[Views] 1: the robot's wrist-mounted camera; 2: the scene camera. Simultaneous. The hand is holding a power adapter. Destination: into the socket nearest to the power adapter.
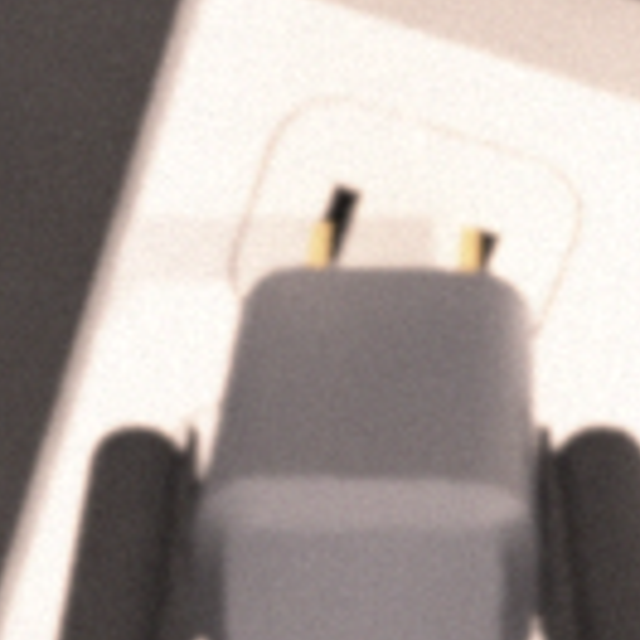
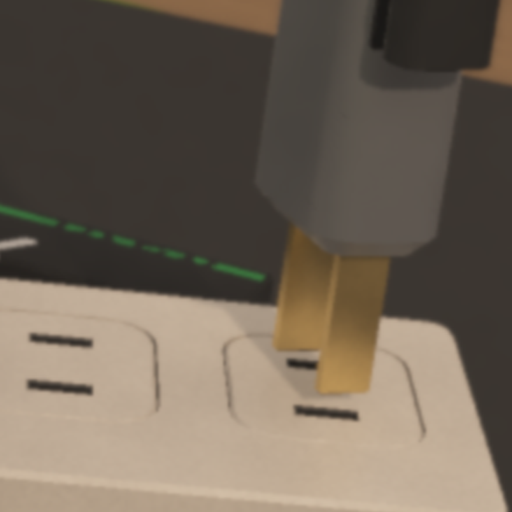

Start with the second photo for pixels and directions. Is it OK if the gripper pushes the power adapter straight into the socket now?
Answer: No. Tilt the power adapter's rear end 3° towards the camera, pivoting on its tip. Roll it 19° clockwise, as seen from its rear end. Shift the power adapter 1 mm right and 1 mm towards the camera. Then guide it straight in.
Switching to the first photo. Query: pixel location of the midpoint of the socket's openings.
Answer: (404, 245)
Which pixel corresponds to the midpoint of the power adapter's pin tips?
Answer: (394, 257)
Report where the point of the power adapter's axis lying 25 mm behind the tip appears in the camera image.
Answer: (382, 385)
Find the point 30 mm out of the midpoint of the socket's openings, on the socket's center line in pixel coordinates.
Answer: (410, 406)
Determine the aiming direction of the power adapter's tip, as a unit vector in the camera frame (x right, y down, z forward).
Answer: [0.05, -0.50, 0.86]
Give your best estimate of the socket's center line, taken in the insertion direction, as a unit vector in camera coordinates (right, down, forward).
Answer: [0.00, -0.52, 0.86]
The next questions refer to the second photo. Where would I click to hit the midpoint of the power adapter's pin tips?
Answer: (319, 370)
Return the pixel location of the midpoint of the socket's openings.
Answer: (321, 388)
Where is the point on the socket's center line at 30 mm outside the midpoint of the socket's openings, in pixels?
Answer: (359, 149)
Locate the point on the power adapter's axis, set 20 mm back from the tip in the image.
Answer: (343, 209)
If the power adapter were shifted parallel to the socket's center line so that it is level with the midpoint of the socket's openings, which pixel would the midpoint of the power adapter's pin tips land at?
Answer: (317, 385)
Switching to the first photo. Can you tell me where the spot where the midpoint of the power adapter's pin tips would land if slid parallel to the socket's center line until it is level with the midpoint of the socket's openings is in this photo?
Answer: (394, 248)
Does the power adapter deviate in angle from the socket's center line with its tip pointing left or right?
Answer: right
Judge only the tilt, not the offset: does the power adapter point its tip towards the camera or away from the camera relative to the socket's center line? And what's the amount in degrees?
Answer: 1° away
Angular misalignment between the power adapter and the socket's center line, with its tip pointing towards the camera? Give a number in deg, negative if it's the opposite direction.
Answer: -1
